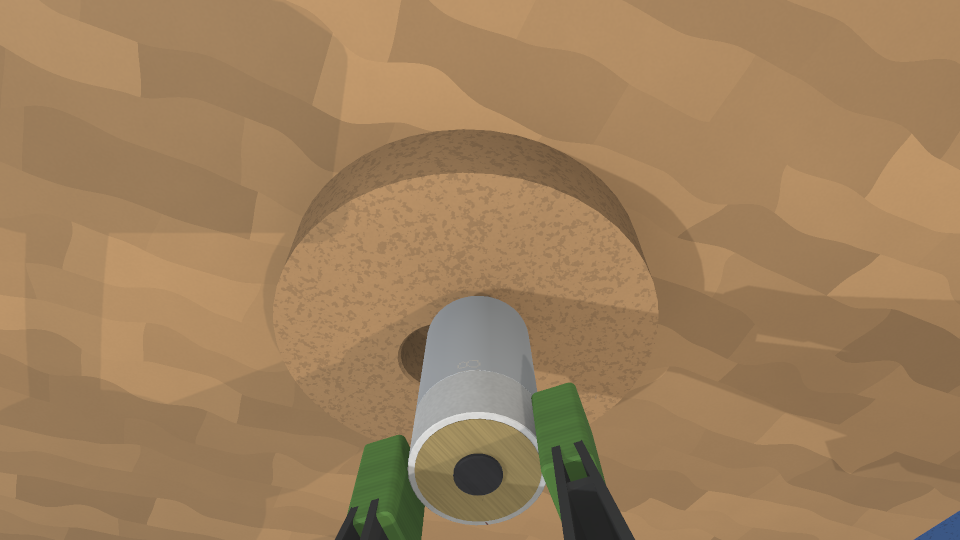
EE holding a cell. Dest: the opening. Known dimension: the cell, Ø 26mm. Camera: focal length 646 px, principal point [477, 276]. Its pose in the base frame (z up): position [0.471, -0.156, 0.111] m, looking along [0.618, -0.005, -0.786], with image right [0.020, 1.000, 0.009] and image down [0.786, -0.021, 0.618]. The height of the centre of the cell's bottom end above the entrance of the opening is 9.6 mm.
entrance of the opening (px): [447, 359]
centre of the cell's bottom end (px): [477, 341]
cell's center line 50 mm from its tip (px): [478, 472]
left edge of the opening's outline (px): [400, 358]
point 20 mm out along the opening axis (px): [445, 415]
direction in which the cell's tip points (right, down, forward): [0.00, -0.39, 0.92]
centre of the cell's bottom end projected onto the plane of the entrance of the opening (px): [477, 316]

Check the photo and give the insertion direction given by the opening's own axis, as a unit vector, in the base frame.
[0.00, 0.00, -1.00]

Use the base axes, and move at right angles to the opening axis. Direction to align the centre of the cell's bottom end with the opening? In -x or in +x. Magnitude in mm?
+x, 16 mm

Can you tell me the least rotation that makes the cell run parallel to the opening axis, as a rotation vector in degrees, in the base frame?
[0, 15, 0]

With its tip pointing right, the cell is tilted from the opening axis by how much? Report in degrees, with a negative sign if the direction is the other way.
+1

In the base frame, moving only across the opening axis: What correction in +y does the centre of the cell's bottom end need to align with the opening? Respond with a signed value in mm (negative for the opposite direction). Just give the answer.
-9

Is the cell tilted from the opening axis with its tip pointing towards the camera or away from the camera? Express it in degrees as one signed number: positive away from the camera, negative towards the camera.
+15

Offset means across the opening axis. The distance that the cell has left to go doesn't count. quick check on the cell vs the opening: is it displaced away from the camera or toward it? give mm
toward the camera, 16 mm

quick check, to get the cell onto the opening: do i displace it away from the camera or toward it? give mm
away from the camera, 16 mm
